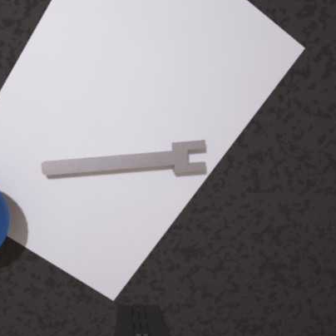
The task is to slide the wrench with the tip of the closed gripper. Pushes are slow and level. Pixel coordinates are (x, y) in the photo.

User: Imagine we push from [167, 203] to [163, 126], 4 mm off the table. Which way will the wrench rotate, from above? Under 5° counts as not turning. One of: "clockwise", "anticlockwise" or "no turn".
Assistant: anticlockwise
